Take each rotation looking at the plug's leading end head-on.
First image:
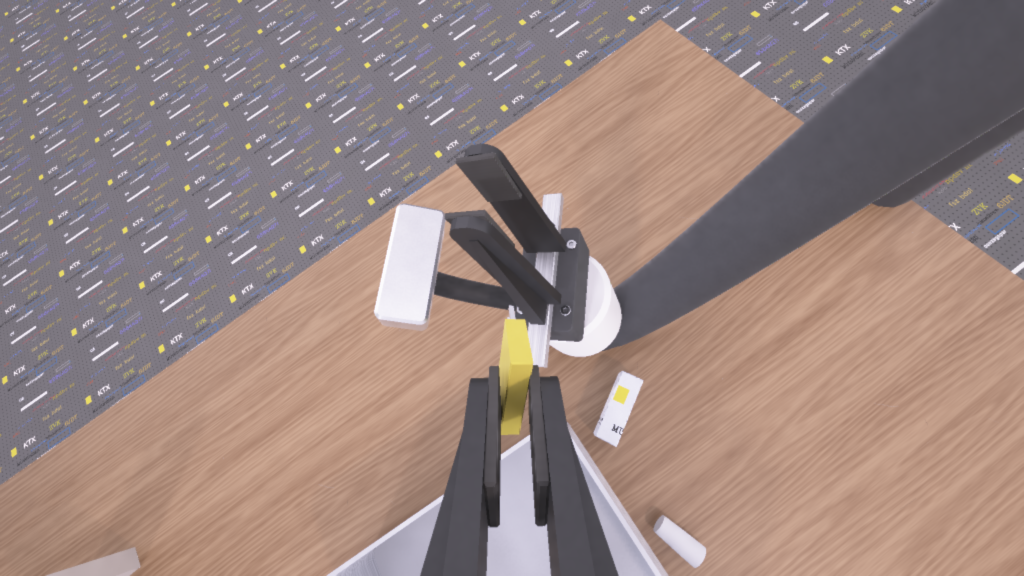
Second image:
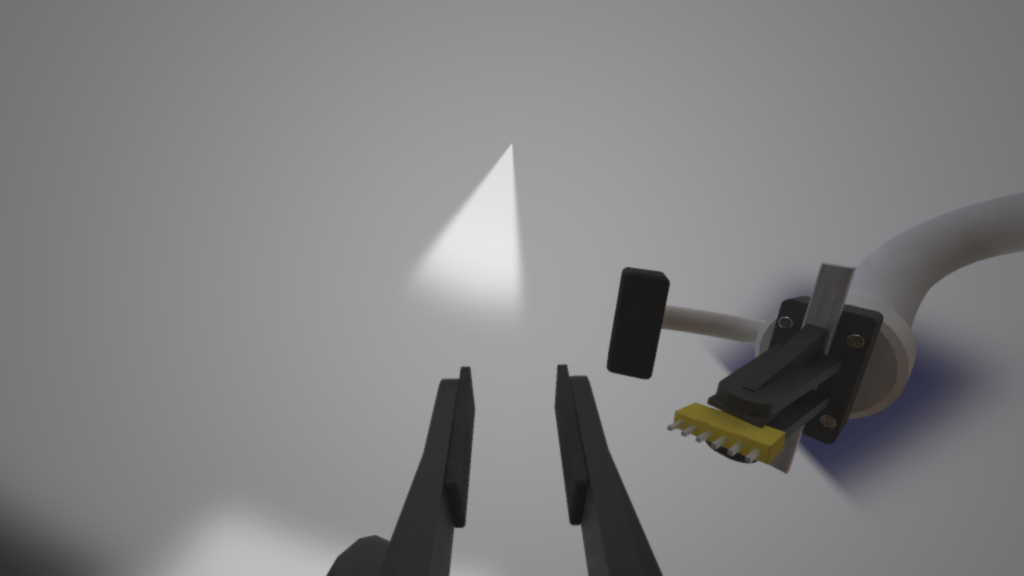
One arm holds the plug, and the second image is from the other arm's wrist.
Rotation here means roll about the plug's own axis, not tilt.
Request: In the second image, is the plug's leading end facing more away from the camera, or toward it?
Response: toward

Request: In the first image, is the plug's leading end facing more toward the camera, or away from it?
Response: away

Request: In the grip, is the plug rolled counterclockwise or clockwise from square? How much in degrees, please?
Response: 8 degrees counterclockwise

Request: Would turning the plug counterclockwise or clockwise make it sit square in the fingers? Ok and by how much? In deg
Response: 8 degrees clockwise
